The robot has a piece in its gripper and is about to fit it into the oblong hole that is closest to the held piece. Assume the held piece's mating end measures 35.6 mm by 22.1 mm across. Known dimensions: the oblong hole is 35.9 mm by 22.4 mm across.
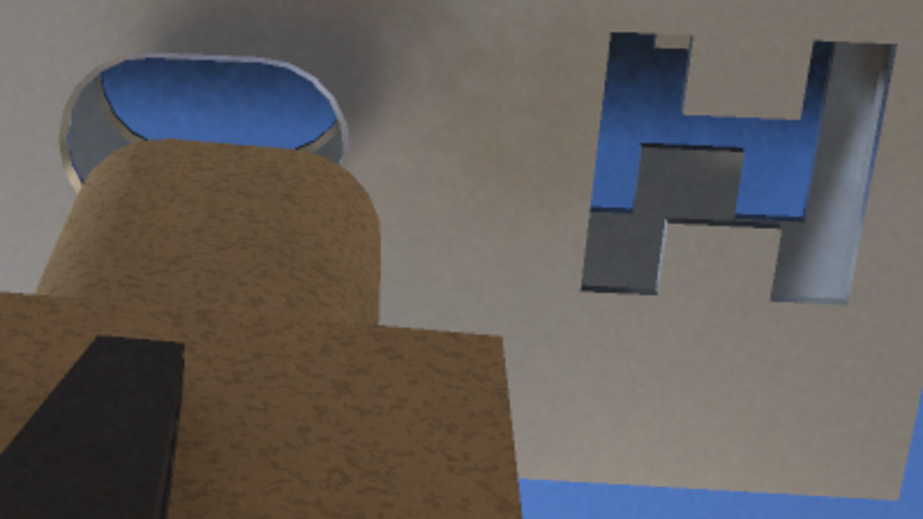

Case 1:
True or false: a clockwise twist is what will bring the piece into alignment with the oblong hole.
False
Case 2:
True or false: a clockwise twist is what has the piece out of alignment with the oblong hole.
True
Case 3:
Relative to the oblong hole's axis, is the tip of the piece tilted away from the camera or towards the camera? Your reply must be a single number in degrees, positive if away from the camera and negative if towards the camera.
0
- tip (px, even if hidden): x=227, y=232
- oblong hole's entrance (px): x=203, y=147
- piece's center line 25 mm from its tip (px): x=207, y=318
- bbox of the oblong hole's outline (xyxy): [67, 59, 341, 231]
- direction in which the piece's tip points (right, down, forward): [0.08, -0.46, 0.88]
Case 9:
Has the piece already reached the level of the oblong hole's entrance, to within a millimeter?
no
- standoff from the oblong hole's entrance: 29.5 mm
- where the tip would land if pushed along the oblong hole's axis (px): x=245, y=149
